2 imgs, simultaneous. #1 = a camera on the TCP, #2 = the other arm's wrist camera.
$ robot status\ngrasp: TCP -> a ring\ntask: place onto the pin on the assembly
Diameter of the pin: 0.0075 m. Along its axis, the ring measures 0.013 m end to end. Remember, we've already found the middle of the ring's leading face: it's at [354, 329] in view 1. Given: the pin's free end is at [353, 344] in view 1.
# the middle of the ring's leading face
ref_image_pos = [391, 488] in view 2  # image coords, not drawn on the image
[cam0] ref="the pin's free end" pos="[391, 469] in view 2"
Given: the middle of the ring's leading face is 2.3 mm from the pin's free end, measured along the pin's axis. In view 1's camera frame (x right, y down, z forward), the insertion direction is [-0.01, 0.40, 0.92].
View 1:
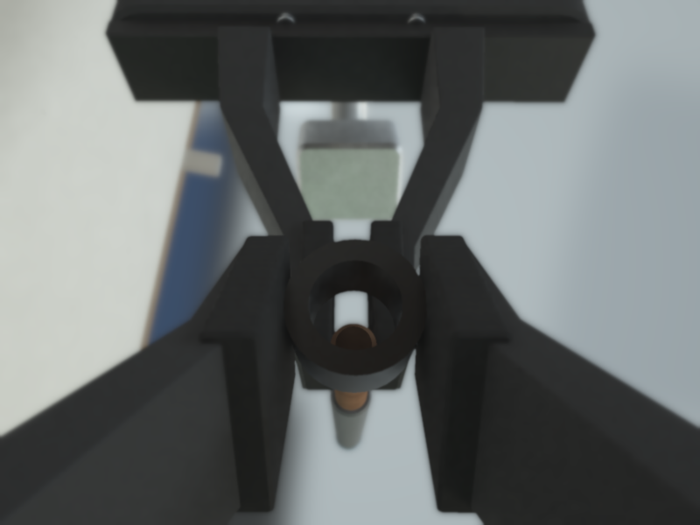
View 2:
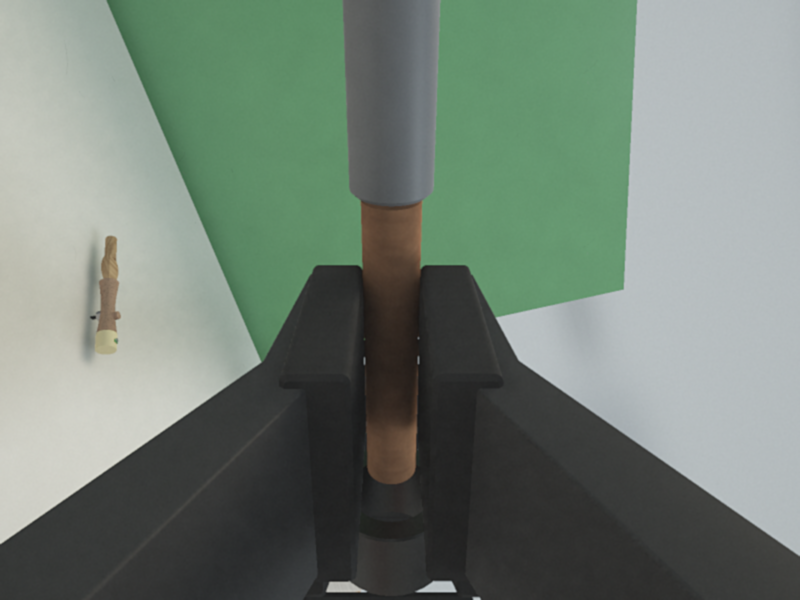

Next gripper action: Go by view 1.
It's lined up and straight, so push it straight on.
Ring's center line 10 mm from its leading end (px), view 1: [355, 310]
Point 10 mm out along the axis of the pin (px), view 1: [354, 326]
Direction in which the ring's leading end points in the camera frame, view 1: [-0.01, 0.39, 0.92]
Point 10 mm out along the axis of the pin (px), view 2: [391, 513]
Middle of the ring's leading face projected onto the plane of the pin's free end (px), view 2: [391, 477]
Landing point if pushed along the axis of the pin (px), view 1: [353, 334]
